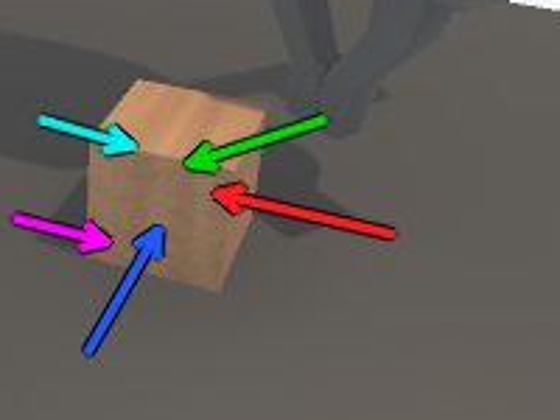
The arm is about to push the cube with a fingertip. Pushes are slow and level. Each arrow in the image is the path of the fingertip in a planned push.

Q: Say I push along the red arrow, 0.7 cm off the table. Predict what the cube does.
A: It slides, and turns counterclockwise by about 40° (seen from above).
